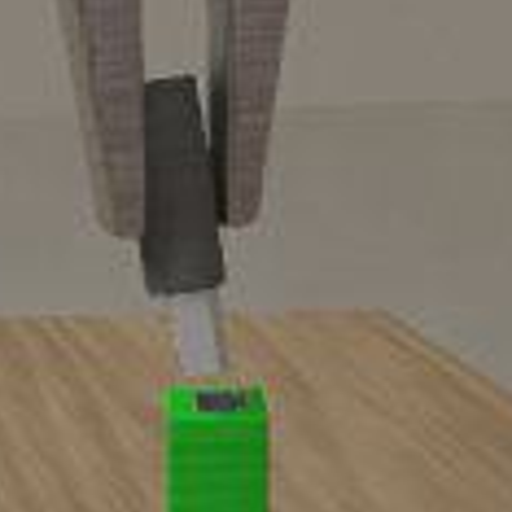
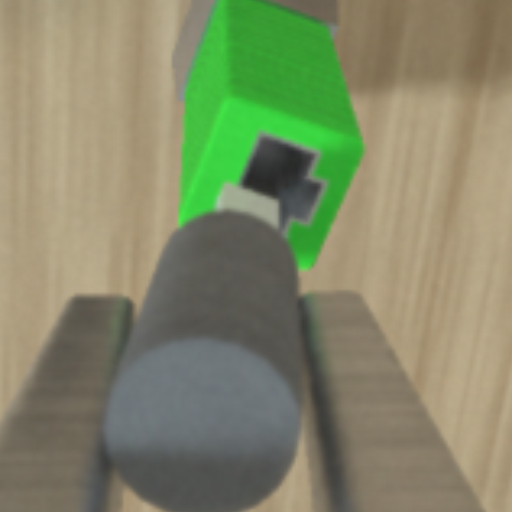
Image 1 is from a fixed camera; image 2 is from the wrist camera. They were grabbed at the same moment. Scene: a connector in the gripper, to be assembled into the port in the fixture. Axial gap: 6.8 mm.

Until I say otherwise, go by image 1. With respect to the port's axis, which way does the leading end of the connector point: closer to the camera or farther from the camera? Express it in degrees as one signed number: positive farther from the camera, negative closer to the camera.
-9
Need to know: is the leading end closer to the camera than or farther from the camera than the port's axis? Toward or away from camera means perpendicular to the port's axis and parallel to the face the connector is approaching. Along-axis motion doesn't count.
closer
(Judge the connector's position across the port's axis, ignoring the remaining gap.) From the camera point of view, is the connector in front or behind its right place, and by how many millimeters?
In front, 5 mm
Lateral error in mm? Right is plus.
-3 mm
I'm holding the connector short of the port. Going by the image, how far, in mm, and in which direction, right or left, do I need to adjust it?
3 mm, right
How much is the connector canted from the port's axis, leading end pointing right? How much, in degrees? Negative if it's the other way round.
8
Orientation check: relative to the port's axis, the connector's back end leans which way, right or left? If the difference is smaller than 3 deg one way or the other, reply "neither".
left
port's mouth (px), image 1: (215, 401)
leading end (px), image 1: (199, 372)
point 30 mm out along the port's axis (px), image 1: (214, 239)
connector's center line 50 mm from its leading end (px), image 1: (157, 93)
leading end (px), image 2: (234, 237)
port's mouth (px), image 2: (271, 188)
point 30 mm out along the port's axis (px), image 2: (285, 317)
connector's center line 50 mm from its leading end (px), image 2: (204, 417)
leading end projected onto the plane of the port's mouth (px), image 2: (233, 211)
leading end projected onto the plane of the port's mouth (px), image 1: (199, 409)
